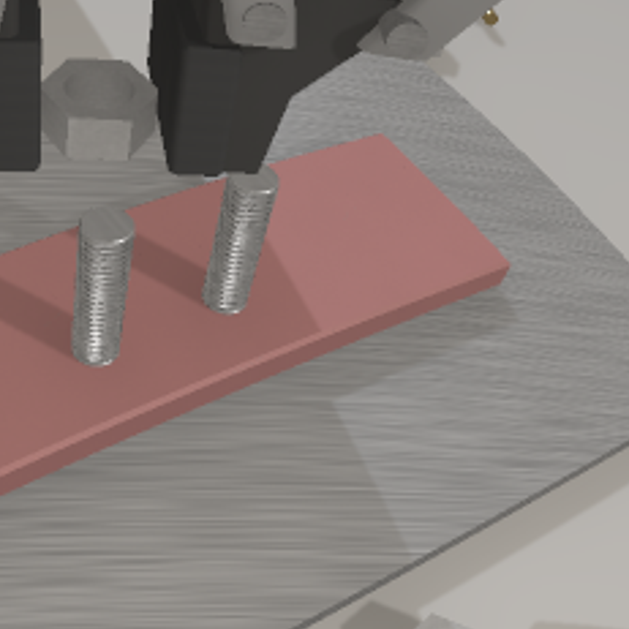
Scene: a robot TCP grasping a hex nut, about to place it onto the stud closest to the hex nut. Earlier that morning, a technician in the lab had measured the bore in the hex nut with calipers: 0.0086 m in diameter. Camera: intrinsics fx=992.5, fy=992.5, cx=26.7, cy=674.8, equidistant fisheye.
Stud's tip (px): (107, 223)
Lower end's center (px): (96, 129)
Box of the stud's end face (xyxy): [79, 205, 134, 242]
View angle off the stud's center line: 46°
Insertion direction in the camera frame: [0.00, 0.34, 0.94]
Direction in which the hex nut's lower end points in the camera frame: [-0.01, 0.34, 0.94]
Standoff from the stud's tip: 16.8 mm
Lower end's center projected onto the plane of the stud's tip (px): (89, 221)
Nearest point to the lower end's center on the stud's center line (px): (115, 131)
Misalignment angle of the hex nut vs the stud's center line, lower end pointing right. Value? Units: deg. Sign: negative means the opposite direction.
0
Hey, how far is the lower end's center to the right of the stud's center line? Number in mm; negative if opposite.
-2.5
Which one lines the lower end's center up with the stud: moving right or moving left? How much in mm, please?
2.5 mm right
